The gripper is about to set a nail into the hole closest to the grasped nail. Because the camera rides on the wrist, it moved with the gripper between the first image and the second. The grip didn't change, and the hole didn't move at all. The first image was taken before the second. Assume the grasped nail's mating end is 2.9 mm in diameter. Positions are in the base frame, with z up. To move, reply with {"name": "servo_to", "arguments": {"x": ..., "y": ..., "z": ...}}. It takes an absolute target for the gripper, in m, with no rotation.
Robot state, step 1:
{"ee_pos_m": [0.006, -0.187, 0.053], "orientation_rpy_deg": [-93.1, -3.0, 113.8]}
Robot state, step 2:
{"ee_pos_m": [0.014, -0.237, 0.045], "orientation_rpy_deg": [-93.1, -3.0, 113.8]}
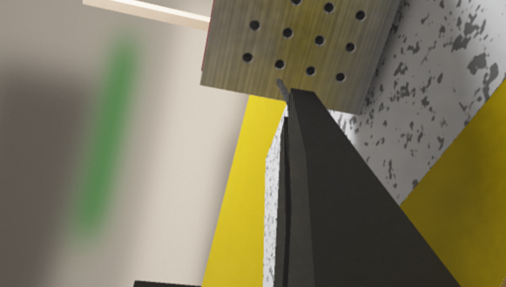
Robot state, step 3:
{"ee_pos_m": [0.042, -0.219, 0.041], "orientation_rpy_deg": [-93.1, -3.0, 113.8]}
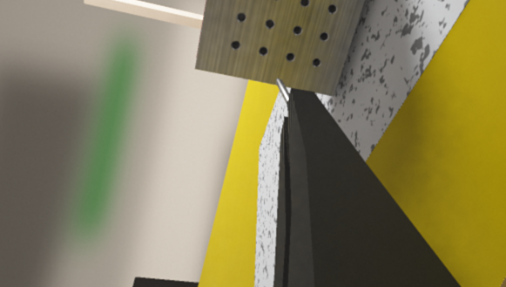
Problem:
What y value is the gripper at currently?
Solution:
-0.219 m
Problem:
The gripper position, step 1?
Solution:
[0.006, -0.187, 0.053]
